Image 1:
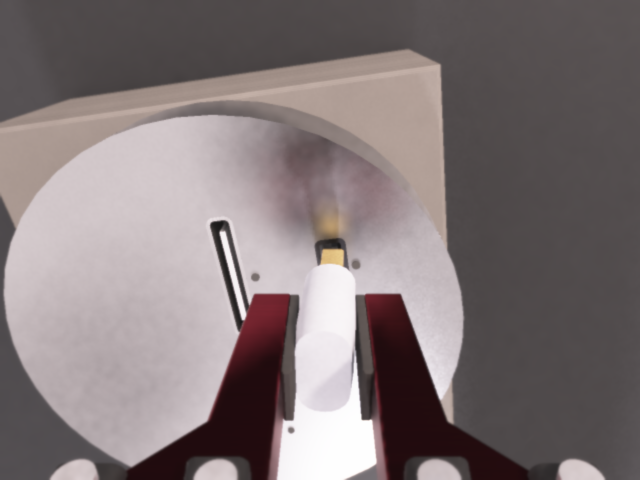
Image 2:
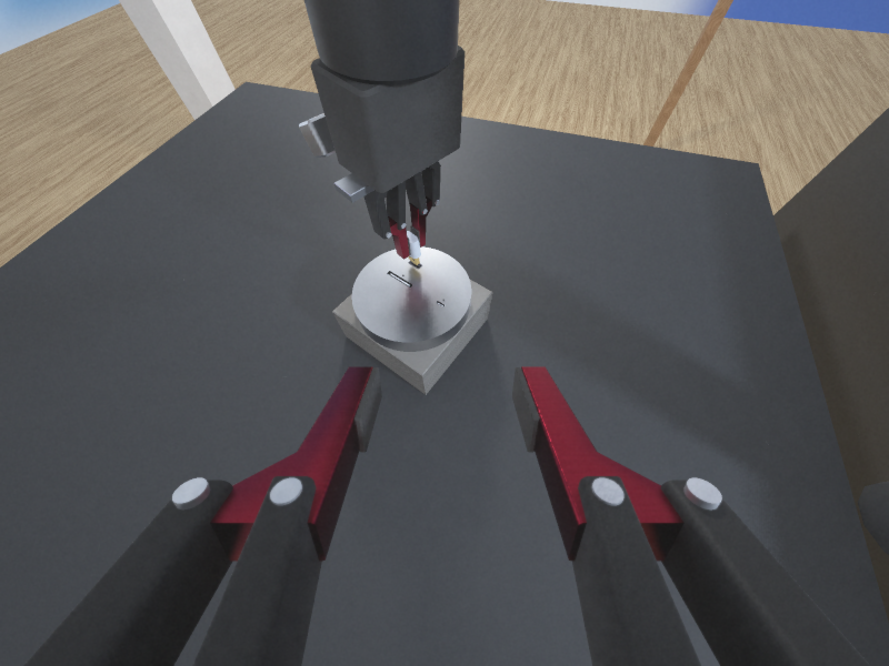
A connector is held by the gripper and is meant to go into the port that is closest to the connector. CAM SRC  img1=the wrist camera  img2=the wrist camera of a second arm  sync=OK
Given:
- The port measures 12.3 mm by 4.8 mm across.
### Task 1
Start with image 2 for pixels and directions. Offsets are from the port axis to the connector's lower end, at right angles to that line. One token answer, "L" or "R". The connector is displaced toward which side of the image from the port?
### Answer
L
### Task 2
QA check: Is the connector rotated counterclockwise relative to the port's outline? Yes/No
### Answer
No
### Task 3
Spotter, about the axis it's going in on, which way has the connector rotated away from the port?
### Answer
Clockwise
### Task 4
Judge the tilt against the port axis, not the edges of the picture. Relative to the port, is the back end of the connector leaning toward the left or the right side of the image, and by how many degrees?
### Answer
Toward the left side, 2 degrees
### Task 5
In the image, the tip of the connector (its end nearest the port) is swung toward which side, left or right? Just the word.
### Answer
right
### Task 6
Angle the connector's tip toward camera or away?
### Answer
toward
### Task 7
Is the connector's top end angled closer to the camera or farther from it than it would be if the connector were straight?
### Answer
It's angled closer to the camera.
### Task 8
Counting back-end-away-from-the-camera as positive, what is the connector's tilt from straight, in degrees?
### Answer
-2 degrees
